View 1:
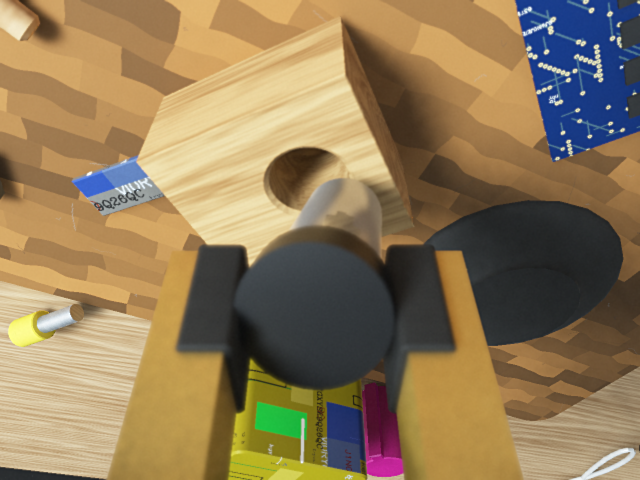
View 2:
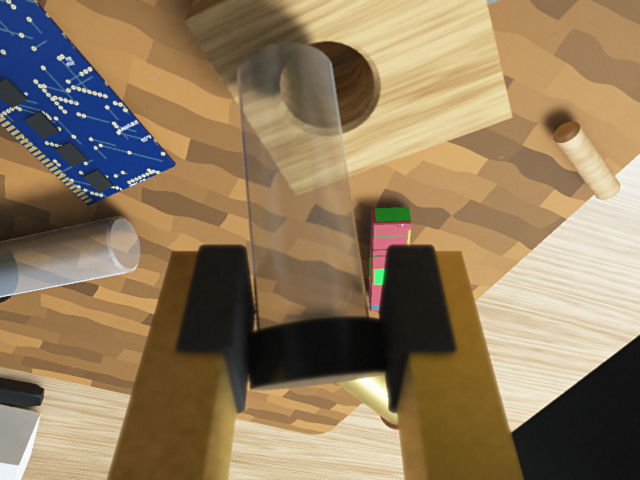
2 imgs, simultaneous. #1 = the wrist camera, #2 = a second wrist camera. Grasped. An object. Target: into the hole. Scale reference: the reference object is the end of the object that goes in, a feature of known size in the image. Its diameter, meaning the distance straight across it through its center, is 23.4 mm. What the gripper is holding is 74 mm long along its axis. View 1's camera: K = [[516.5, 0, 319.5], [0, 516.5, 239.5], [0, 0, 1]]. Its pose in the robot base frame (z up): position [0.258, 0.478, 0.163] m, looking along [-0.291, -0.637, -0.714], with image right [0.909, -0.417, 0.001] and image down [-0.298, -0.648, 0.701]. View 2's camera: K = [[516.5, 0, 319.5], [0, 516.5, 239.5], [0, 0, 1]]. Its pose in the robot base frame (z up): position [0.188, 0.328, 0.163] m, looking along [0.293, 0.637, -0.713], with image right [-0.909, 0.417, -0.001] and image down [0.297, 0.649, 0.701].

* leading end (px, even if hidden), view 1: (343, 214)
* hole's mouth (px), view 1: (309, 184)
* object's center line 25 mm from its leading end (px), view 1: (336, 237)
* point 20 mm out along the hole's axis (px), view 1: (308, 229)
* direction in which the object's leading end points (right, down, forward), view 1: [0.12, -0.29, 0.95]
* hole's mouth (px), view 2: (327, 90)
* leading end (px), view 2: (284, 71)
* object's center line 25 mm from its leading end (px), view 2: (295, 162)
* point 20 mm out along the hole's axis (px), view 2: (328, 132)
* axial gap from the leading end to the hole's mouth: 5.1 mm
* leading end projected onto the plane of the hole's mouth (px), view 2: (285, 62)
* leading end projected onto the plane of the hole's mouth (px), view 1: (343, 203)
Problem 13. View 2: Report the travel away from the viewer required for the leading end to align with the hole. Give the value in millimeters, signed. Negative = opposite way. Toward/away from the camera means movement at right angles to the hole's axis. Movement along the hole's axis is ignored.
7.2
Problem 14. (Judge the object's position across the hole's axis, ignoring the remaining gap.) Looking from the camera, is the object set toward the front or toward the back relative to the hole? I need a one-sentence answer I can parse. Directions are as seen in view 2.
It is set toward the front.
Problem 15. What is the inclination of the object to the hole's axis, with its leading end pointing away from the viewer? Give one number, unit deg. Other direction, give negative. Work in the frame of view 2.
-27
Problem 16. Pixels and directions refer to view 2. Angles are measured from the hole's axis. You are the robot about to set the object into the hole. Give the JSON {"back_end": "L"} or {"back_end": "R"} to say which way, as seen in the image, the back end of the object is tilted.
{"back_end": "R"}
